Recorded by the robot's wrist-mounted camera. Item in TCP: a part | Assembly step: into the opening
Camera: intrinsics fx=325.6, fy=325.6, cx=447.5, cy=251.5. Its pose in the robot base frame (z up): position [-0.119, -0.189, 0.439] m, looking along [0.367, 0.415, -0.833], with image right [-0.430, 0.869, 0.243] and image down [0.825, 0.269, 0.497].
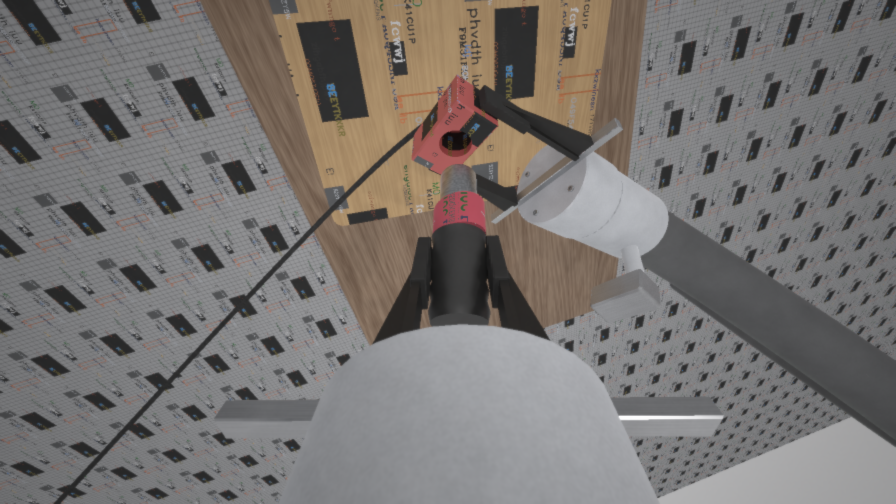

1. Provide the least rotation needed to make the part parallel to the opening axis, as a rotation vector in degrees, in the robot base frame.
[0, 0, 0]
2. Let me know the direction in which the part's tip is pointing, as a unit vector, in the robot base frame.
[-0.52, 0.00, -0.86]
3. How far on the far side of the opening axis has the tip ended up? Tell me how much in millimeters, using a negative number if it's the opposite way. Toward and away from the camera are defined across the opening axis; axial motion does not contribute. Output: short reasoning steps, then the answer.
Tip at [458, 176], opening at [455, 144]
Gap along the axis ≈ 32.2 mm
Pushed straight in, it lands at [458, 138]
Its miss has a component of 5.8 px toward the camera
Scale that way ≈ 1.31 px/mm
Offset = 5.8 / 1.31 = 4.4 mm
=> -4.4
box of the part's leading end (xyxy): [441, 164, 475, 188]
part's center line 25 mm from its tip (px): [458, 211]
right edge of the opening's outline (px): [471, 144]
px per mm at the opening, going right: 1.6
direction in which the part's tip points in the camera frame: [0.01, -0.85, 0.53]
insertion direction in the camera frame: [0.01, -0.85, 0.53]
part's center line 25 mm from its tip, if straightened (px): [458, 211]
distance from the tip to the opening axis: 4.8 mm
